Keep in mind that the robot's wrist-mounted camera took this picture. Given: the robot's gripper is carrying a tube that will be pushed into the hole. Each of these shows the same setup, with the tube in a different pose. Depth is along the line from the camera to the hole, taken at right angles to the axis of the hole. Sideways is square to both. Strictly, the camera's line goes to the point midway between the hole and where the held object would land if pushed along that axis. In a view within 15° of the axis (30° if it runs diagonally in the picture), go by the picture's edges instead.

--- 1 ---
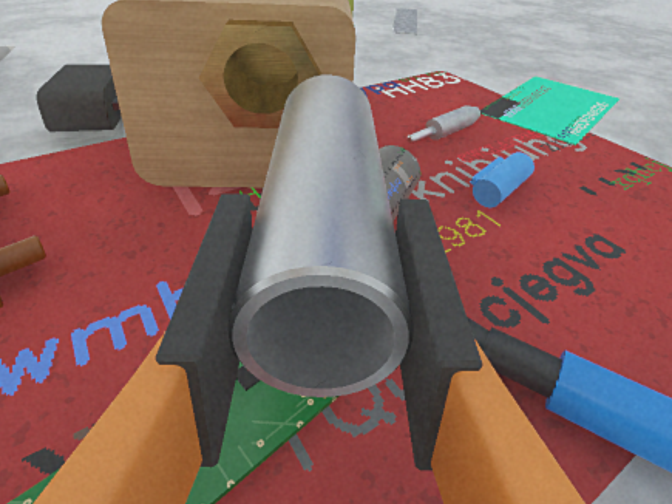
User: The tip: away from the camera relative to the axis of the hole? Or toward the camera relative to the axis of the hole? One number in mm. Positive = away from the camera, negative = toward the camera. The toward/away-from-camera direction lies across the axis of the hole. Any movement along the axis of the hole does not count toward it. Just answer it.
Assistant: -4

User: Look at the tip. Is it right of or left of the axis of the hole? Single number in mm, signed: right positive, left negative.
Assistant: 22

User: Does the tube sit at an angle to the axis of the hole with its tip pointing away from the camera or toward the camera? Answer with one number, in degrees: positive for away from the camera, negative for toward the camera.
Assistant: 2

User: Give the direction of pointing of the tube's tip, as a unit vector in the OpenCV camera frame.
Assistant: [0.00, -0.48, 0.88]

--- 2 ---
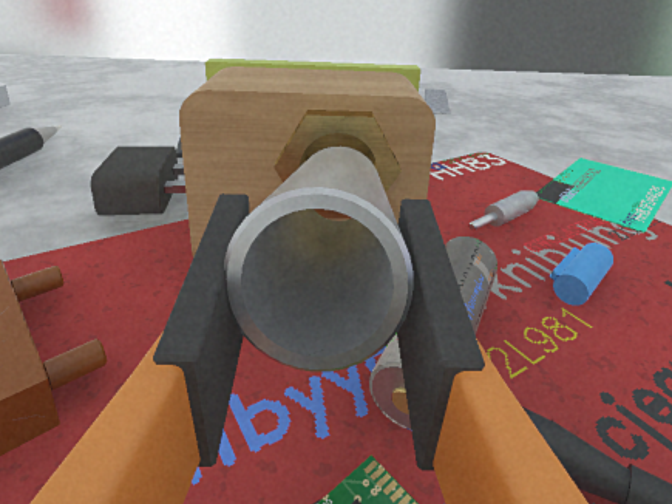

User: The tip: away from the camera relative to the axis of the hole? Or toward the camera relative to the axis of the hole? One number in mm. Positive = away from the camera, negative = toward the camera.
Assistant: 0

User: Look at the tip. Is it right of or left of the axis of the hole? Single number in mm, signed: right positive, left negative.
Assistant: 0

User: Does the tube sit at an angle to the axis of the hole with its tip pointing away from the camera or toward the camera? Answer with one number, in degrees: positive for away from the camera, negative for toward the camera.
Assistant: 16

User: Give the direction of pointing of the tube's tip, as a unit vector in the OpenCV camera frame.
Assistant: [0.04, -0.11, 0.99]

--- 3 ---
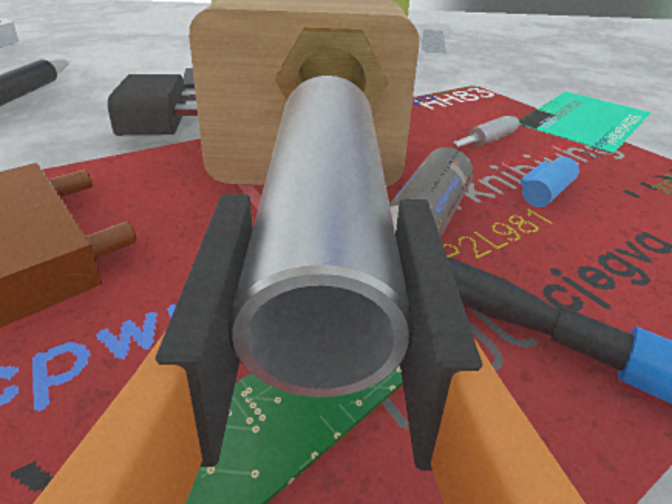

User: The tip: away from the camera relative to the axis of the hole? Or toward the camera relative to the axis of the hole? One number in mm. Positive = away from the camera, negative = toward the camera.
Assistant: -3

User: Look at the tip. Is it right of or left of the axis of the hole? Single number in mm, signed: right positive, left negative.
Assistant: -1

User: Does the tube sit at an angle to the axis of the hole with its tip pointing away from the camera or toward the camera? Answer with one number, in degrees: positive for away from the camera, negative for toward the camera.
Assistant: 0

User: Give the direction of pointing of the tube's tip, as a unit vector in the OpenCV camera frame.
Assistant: [0.00, -0.48, 0.88]

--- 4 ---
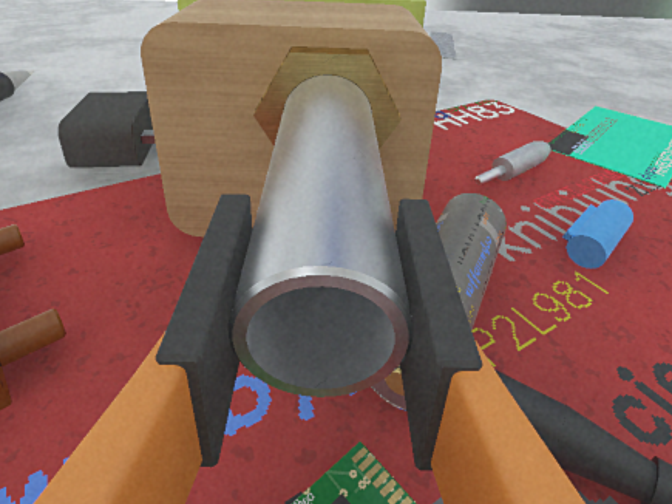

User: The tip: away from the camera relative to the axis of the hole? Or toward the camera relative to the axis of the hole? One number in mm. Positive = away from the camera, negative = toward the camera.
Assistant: 0

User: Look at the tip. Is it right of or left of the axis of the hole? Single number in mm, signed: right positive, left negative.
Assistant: 0

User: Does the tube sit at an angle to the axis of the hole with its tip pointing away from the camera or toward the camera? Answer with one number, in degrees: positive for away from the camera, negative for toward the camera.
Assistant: 0

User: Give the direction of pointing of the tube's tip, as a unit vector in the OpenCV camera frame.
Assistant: [0.00, -0.48, 0.88]

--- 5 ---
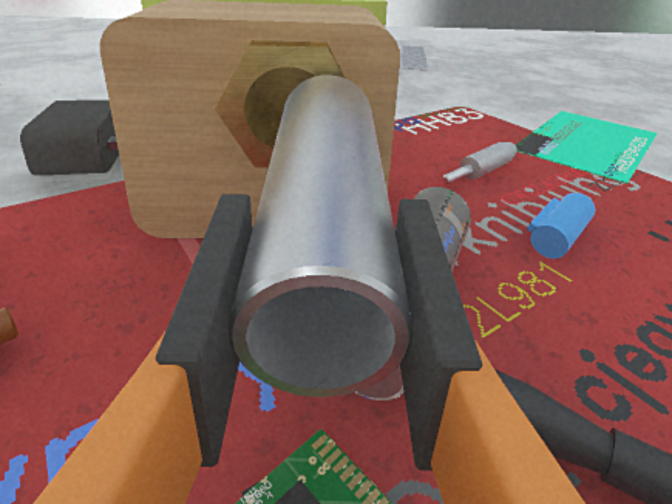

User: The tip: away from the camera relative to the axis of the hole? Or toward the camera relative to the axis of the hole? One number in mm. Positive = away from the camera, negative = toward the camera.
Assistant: 1

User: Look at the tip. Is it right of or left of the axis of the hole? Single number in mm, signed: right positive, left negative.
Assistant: 11

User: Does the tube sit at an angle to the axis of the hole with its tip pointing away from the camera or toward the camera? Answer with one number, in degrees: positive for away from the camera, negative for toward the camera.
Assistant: -3

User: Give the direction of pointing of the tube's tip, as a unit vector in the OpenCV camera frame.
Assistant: [0.00, -0.48, 0.88]

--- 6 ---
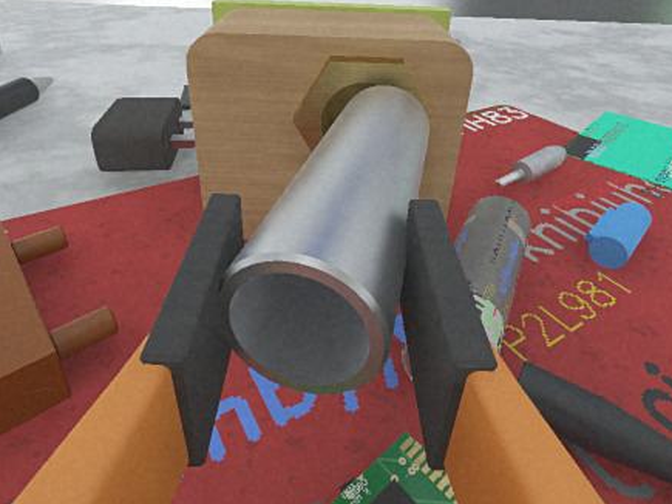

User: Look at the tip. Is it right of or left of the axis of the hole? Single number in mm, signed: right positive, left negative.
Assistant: 6

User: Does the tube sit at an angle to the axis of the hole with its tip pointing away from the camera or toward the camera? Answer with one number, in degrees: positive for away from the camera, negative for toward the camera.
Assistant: 5

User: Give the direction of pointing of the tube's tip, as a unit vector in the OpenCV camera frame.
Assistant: [0.25, -0.43, 0.87]

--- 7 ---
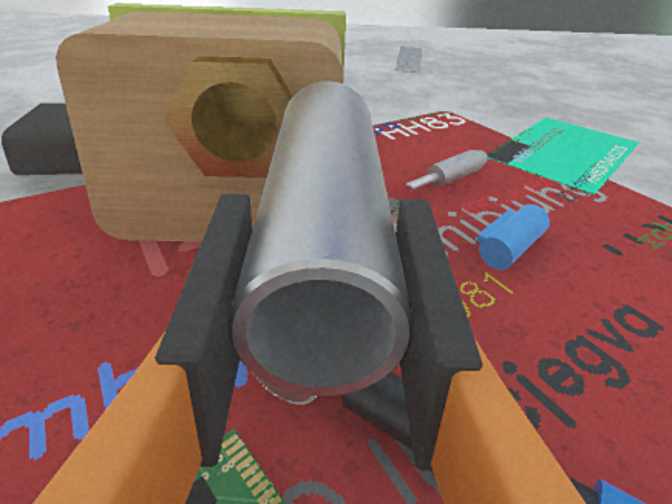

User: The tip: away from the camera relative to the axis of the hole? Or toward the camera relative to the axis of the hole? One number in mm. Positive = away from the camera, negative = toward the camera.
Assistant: -11

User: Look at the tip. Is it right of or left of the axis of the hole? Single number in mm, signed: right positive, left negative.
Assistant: 26

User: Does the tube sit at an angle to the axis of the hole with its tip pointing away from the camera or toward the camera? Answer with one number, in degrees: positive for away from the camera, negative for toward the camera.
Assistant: 0

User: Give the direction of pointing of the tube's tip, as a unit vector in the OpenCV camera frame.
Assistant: [-0.01, -0.45, 0.89]

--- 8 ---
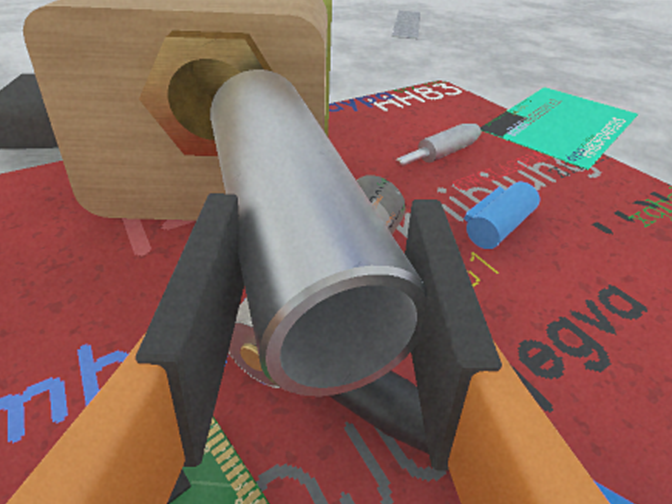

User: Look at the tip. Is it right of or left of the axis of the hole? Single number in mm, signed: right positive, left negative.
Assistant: 12

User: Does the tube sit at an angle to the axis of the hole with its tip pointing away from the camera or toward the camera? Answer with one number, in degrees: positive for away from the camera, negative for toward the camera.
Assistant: 9

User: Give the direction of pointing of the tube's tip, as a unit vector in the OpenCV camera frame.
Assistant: [-0.31, -0.49, 0.81]
